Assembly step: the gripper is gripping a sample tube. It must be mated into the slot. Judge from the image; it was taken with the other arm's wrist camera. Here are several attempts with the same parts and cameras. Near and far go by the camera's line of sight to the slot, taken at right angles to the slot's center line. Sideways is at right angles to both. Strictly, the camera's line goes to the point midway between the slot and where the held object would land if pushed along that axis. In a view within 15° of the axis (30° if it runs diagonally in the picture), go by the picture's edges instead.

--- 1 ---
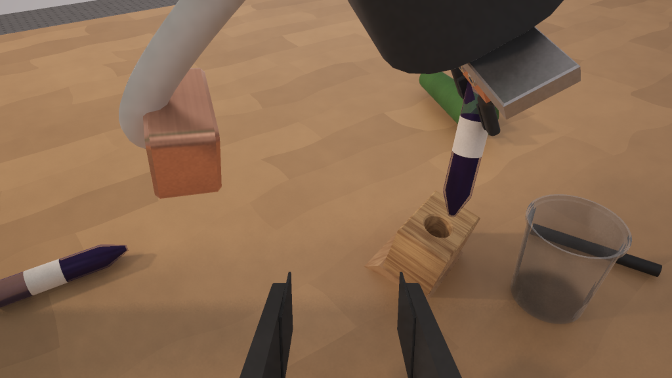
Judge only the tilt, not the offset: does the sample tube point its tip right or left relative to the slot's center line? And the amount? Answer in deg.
Right, 12°
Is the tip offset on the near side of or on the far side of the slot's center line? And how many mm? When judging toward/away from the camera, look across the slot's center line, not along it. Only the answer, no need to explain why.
Near side, 2 mm
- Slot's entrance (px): x=438, y=225

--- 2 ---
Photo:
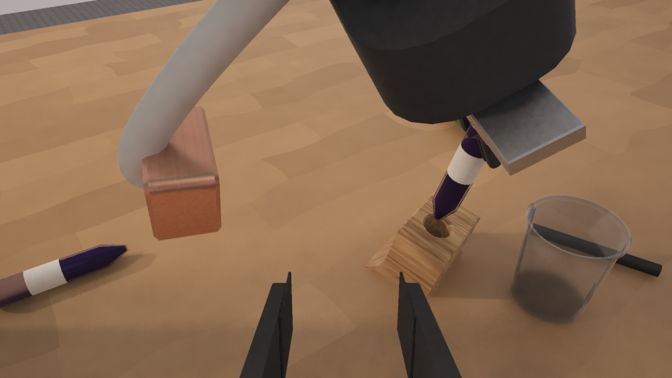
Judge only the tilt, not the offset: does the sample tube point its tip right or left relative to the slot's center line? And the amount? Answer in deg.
Left, 1°
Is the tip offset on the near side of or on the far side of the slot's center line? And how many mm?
Far side, 4 mm
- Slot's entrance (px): x=438, y=225
